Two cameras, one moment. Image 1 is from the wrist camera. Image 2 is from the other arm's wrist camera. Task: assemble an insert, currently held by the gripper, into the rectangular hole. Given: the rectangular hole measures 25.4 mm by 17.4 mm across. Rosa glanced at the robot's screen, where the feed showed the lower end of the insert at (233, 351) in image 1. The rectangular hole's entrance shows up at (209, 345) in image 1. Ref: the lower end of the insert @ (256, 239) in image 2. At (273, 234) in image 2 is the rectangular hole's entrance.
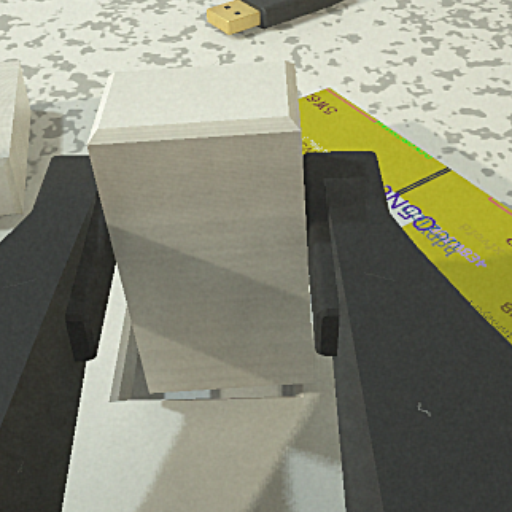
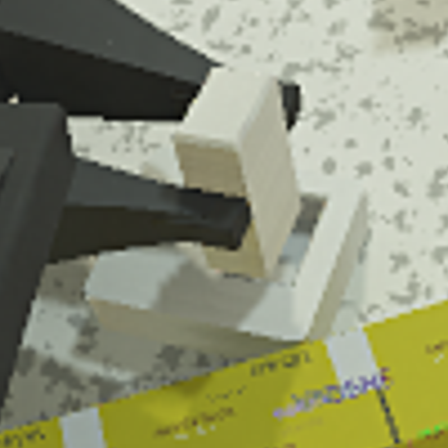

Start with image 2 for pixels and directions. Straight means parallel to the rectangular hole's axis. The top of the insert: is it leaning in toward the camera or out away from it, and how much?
Out away from the camera, 3 degrees

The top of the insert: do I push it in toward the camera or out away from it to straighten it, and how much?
In toward the camera, 3 degrees

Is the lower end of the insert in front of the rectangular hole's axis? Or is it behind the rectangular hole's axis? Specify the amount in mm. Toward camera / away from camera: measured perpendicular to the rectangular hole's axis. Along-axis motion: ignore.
2 mm in front

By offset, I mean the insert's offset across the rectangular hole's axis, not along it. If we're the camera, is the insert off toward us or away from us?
toward us

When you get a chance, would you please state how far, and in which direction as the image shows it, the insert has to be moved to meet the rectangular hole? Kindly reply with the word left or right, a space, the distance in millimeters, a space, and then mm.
right 4 mm

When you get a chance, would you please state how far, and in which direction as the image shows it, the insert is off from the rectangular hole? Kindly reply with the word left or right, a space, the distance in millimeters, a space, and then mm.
left 4 mm
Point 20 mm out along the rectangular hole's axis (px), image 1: (202, 247)
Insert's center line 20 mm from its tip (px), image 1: (219, 250)
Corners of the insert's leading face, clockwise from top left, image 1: (168, 323), (300, 315), (305, 381), (160, 391)
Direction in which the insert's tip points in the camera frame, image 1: [0.06, 0.81, 0.58]
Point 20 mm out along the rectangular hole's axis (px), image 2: (258, 180)
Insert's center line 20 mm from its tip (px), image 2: (242, 181)
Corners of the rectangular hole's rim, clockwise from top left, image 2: (258, 186), (325, 198), (290, 284), (221, 270)
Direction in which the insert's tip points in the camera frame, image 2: [0.04, 0.72, 0.69]
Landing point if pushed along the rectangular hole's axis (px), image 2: (258, 244)
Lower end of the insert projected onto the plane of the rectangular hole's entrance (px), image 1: (234, 359)
